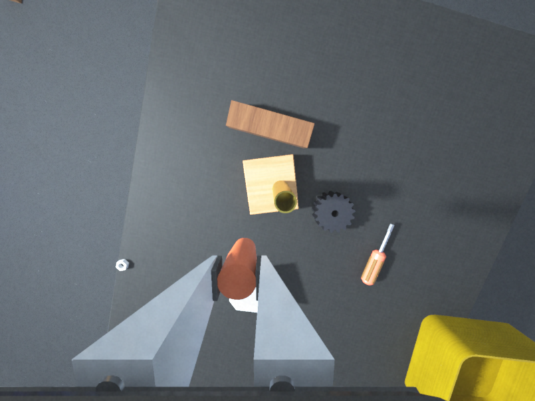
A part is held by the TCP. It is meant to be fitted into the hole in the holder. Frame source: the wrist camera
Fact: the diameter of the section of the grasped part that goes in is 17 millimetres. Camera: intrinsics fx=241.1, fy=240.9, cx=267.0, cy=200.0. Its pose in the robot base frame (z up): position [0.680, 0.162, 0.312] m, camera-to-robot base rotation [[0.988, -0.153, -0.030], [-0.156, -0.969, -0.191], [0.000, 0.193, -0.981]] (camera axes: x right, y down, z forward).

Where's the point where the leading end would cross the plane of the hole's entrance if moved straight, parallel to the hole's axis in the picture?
(251, 218)

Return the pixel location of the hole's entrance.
(285, 202)

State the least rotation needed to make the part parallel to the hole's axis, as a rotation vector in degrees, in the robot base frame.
[0, 0, 0]

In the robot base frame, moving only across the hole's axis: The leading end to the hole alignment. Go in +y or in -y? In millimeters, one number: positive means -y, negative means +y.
-11

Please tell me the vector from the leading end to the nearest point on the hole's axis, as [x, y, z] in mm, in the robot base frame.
[32.2, 10.6, 0.0]

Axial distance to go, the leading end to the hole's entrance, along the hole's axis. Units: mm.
Unclear when looking along the axis: probably 58 to 80 mm. A side view would help.

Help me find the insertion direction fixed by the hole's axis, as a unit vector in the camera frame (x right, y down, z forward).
[0.00, -0.19, 0.98]

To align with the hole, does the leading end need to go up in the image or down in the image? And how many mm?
up, 16 mm

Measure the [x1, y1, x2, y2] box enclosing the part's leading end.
[234, 237, 255, 257]

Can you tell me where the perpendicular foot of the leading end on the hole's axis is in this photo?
(293, 224)

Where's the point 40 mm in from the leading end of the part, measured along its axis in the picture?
(237, 281)

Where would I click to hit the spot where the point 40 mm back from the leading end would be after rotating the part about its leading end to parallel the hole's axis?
(237, 281)

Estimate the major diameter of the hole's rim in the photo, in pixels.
20 px

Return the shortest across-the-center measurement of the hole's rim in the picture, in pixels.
19 px

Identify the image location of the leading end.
(244, 247)

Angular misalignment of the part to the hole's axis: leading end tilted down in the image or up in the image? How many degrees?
0°
